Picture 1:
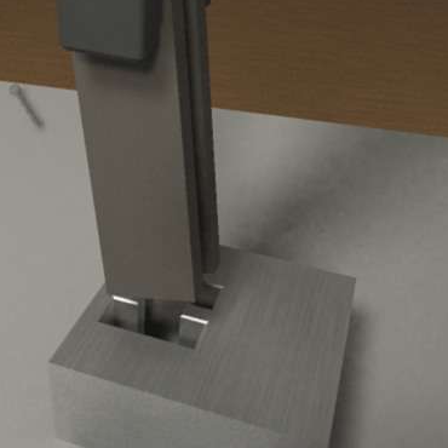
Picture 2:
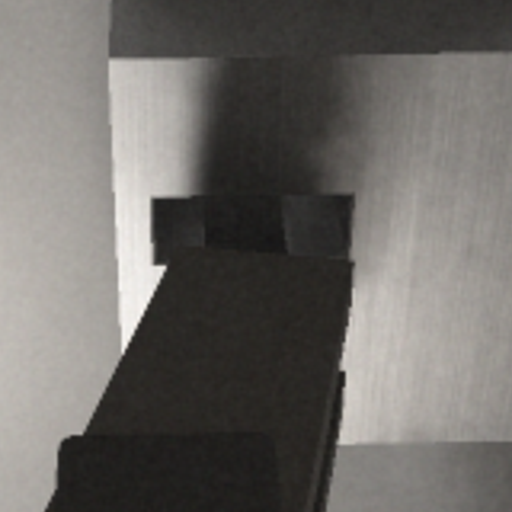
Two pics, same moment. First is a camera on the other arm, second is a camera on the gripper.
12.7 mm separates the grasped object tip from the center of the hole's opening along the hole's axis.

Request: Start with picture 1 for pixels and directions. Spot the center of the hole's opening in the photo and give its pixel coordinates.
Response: (162, 303)

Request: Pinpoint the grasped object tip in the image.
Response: (165, 278)

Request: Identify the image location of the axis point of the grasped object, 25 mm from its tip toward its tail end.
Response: (158, 205)

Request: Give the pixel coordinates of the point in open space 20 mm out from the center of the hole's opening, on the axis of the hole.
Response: (165, 256)

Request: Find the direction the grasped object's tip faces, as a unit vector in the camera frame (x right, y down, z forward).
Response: [0.09, 0.90, 0.42]

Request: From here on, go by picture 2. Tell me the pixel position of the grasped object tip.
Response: (261, 332)

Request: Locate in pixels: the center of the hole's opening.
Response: (250, 279)

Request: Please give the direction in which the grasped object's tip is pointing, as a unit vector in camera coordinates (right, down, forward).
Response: [0.20, -0.47, 0.86]

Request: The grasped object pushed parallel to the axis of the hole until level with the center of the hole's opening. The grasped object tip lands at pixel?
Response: (256, 288)

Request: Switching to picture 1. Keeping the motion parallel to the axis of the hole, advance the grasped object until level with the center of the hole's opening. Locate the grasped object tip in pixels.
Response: (163, 307)

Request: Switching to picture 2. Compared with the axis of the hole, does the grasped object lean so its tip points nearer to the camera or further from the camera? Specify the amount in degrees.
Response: 11.6° further

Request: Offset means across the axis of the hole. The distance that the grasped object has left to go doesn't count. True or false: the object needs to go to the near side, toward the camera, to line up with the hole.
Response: True

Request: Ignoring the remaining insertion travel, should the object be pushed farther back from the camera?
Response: No.

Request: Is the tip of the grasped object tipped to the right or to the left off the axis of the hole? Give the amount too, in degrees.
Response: 11.0° right
